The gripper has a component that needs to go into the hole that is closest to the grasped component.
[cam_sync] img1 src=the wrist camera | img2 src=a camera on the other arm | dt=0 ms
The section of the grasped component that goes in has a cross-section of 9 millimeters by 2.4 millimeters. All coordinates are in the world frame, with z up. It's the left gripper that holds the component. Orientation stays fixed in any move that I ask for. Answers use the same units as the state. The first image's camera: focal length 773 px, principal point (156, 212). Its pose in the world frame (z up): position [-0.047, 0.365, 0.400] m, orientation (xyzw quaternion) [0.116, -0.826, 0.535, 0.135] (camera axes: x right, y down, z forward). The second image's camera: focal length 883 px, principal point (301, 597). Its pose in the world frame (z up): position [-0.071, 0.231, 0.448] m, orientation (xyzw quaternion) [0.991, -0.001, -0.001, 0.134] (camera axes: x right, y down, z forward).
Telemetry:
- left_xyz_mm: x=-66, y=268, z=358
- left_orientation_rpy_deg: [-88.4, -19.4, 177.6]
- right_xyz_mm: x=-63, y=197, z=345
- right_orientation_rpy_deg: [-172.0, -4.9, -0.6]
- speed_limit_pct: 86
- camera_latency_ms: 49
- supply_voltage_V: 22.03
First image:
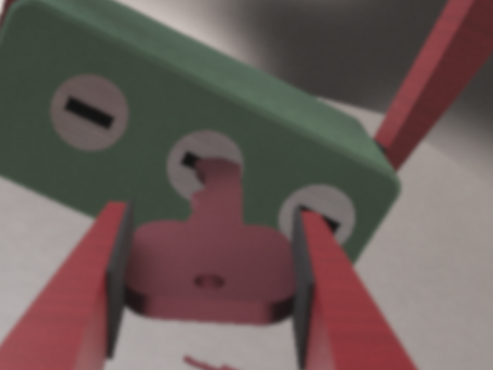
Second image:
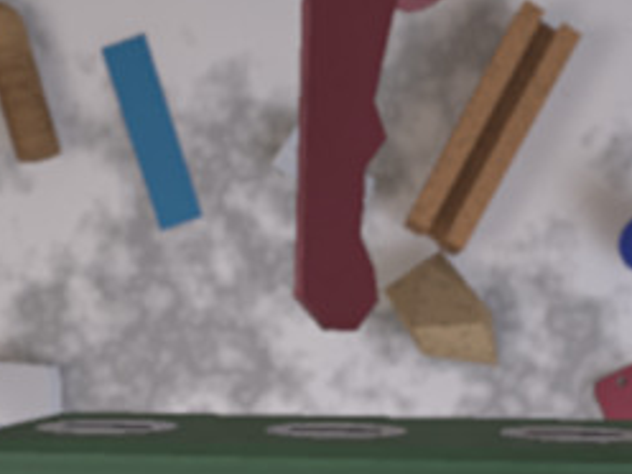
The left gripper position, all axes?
x=-66, y=268, z=358
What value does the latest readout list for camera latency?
49 ms
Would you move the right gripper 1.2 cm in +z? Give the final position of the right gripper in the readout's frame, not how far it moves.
x=-63, y=197, z=357
